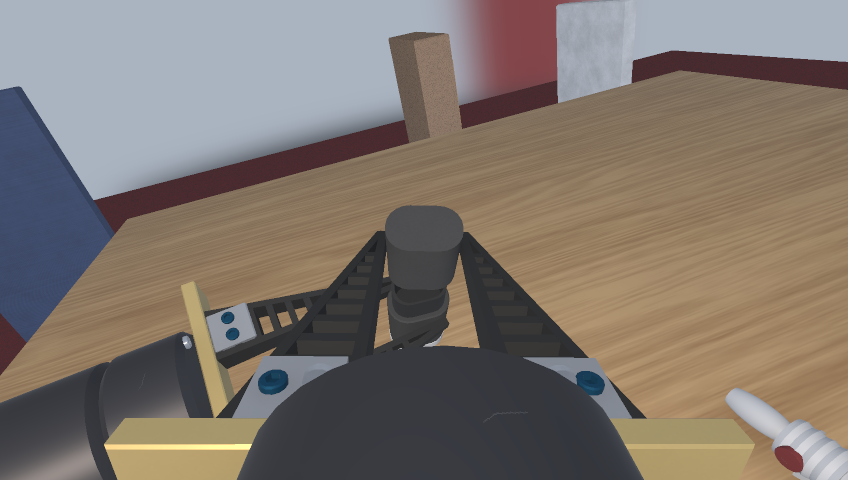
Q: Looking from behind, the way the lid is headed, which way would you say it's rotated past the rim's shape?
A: Clockwise.

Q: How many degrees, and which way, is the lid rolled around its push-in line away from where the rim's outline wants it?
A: 15° clockwise.

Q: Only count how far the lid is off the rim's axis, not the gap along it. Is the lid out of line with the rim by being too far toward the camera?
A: No
